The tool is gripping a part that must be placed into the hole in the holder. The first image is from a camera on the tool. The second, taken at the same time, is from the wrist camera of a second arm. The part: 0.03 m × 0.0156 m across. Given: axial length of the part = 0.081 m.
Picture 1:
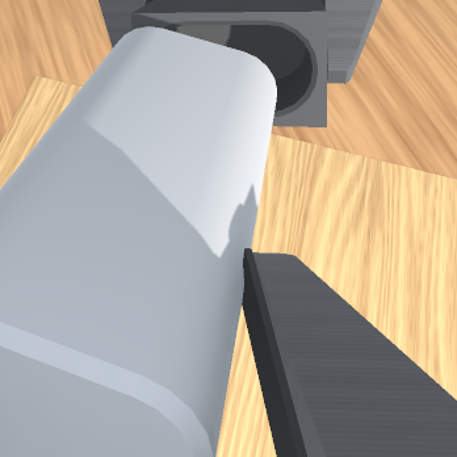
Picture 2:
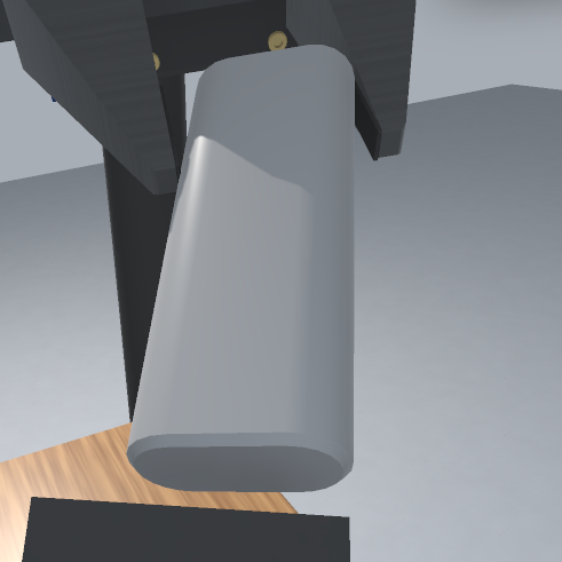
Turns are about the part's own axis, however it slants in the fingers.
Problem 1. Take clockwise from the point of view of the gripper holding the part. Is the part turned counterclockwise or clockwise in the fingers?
Clockwise
